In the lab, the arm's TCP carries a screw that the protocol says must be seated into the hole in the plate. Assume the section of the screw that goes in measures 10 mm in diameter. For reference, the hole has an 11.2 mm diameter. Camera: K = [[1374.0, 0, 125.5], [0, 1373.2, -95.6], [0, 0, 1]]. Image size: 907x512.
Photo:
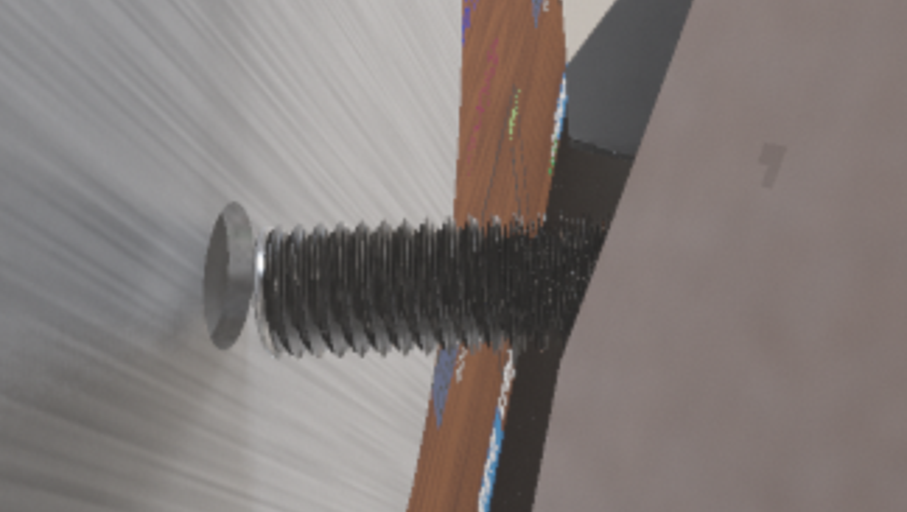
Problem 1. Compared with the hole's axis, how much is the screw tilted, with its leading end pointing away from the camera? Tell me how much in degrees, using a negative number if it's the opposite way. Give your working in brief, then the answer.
If it were straight, the screw would be seen about 71° from end-on
It's seen about 77° from end-on
Its rear end leans 77 - 71 = 6° away from the camera, so its leading end points toward the camera
=> -6
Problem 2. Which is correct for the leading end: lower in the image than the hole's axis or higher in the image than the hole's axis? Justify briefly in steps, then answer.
Leading end at (266, 291), hole at (230, 275)
Gap along the axis ≈ 3.2 mm
Pushed straight in, it lands at (227, 286)
Its miss has a component of 11.8 px down in the image
Scale that way ≈ 13.43 px/mm
Offset = 11.8 / 13.43 = 0.9 mm
=> lower
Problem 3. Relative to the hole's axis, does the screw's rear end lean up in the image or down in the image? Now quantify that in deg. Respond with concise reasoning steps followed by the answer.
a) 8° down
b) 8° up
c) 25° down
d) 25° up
Leading end at (266, 291)
20 mm back along its center line: (540, 282)
If it were straight, that would be at (539, 322)
The difference has a component of 40.8 px up in the image
At about 14.67 px/mm, that's 40.8 / 14.67 = 2.8 mm
Its rear end leans asin(2.8 / 20) = 8° that way, so its leading end points down in the image
=> b
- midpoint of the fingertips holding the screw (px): (637, 262)
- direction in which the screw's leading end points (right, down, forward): [-0.95, 0.12, 0.30]
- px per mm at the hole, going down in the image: 13.4
